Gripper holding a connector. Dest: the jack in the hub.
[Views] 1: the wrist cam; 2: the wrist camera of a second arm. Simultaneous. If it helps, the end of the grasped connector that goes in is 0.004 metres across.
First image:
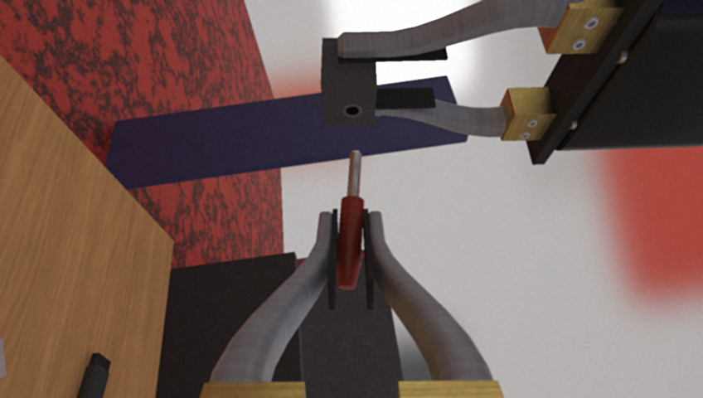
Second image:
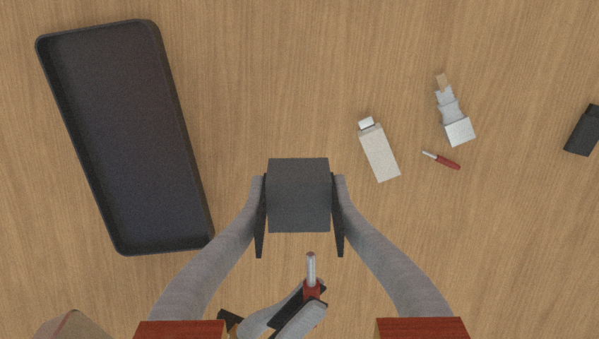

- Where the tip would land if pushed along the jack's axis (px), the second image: (311, 220)
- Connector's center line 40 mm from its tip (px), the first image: (348, 267)
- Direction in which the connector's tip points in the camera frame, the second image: [-0.03, -0.84, -0.55]

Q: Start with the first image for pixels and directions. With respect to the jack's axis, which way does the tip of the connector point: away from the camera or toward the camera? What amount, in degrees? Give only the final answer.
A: Toward, 1°

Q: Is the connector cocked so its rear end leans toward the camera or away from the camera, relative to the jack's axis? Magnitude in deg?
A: Away, 1°

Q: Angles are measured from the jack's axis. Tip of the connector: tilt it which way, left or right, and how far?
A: 4° to the left

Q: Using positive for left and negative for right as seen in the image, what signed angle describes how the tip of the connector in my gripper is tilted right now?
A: -4°

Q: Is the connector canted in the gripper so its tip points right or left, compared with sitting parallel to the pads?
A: Right
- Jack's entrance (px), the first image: (352, 110)

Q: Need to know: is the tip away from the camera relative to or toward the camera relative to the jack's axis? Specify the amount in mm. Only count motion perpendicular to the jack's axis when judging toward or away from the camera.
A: Away, 2.1 mm

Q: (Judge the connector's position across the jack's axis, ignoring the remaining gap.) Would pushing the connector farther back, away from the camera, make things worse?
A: Yes
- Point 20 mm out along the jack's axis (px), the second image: (305, 259)
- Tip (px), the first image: (356, 153)
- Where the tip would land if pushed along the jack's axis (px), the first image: (355, 114)
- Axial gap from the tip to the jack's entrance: 16.3 mm
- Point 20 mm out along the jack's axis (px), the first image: (353, 158)
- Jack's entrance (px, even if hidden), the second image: (305, 219)
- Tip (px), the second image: (310, 253)
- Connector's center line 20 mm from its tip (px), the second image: (311, 287)
